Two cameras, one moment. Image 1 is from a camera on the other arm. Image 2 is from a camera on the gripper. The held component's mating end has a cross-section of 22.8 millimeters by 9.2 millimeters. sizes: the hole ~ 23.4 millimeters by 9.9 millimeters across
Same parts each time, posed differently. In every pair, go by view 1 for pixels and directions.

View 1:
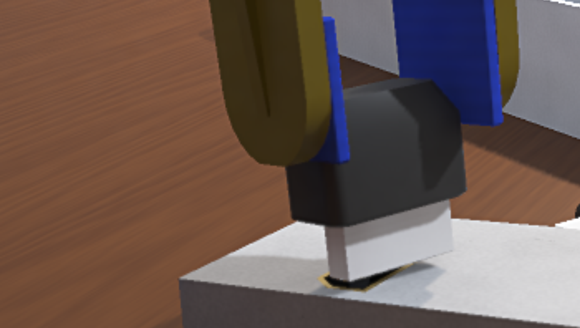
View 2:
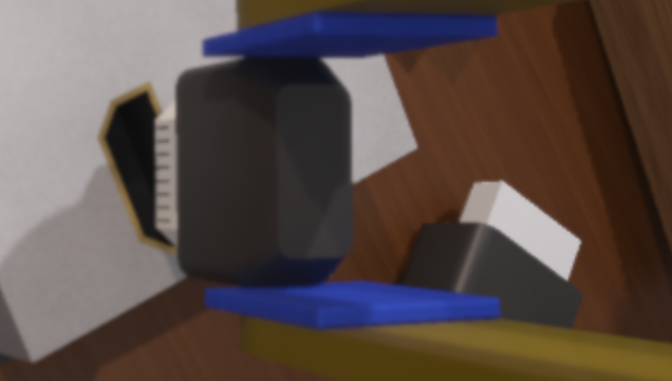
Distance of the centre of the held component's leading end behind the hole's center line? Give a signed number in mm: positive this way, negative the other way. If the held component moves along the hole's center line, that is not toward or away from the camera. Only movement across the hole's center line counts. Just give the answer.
-3.7
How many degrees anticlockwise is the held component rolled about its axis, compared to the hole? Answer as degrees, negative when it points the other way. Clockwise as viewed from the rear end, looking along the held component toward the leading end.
-23
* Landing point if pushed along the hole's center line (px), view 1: (386, 273)
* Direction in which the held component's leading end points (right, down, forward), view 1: [0.12, 0.95, 0.27]

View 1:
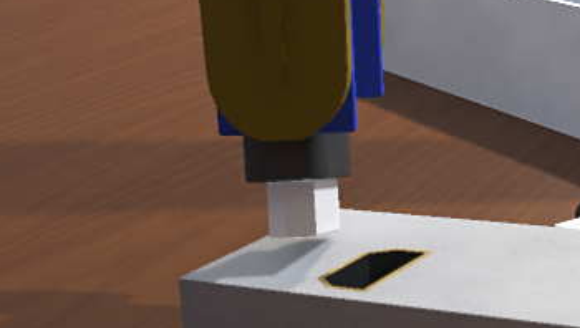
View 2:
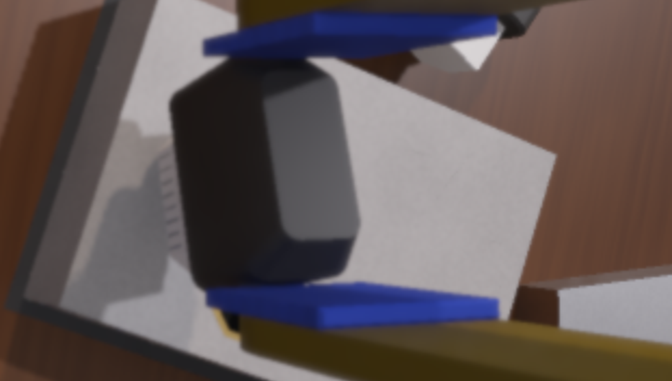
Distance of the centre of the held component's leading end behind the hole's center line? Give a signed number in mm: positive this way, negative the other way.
11.7
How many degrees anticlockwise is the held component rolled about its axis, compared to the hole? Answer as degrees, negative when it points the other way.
20
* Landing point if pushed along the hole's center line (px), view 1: (305, 253)
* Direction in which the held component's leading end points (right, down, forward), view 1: [0.06, 0.99, 0.10]

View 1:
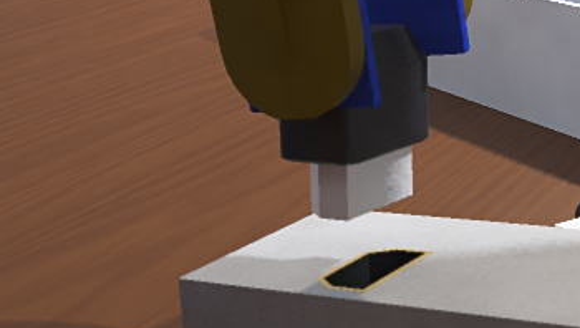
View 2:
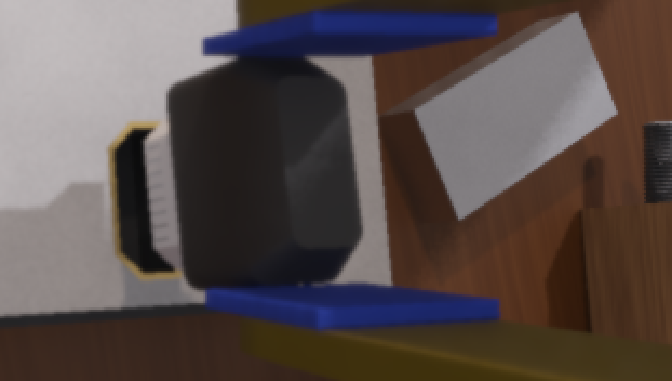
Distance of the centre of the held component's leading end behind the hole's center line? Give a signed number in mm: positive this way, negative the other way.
0.9
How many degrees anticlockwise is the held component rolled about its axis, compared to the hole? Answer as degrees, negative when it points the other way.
0
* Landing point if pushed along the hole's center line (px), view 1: (361, 267)
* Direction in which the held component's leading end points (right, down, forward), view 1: [0.04, 0.96, 0.28]

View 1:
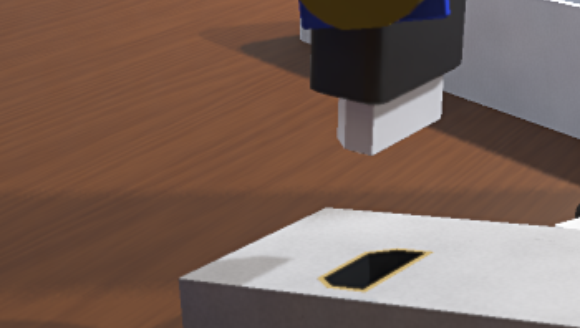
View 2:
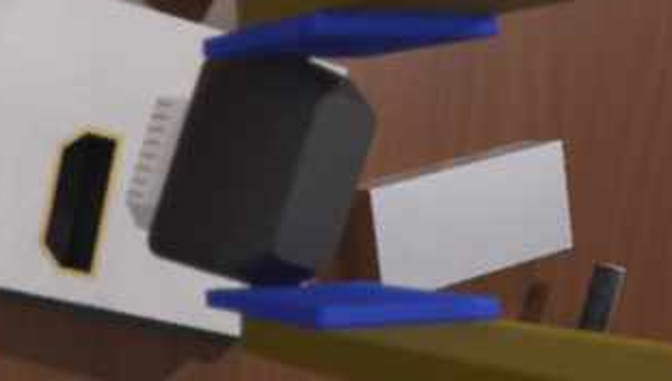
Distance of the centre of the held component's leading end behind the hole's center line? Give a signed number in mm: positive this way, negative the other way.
6.5
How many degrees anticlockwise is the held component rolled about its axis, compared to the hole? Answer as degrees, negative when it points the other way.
-4
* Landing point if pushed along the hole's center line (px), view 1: (390, 256)
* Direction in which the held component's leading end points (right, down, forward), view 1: [-0.01, 0.88, 0.47]

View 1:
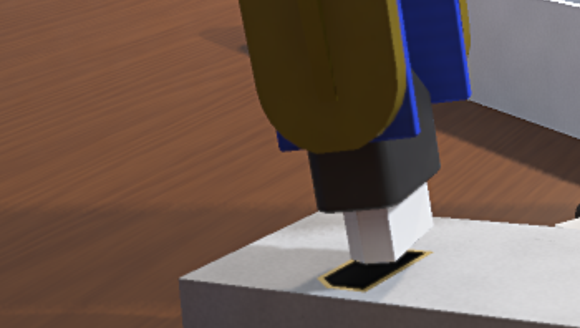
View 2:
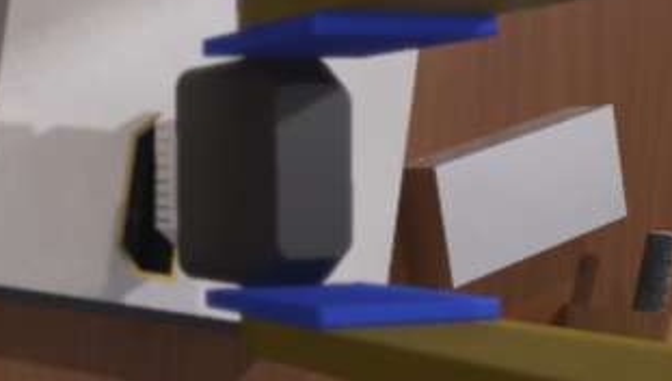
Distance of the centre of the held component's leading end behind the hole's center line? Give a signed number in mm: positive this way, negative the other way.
2.3
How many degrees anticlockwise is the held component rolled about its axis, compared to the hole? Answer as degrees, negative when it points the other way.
11
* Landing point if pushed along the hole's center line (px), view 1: (391, 263)
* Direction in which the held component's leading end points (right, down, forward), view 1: [0.18, 0.95, 0.27]

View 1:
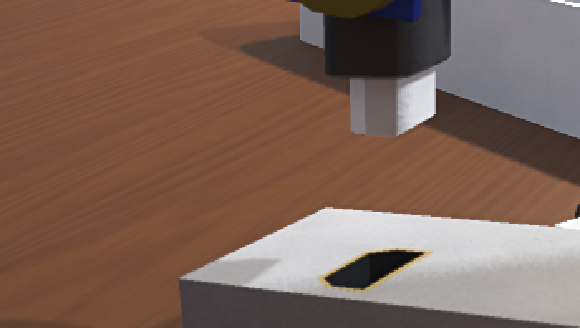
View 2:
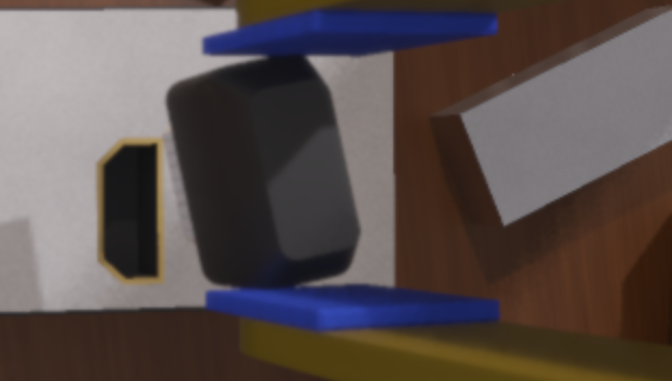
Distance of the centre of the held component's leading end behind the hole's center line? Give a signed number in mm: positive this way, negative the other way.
3.9
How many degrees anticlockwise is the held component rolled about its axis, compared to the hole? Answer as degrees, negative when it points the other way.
11
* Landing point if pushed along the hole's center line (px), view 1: (396, 260)
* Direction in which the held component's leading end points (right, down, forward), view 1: [0.04, 0.96, 0.28]
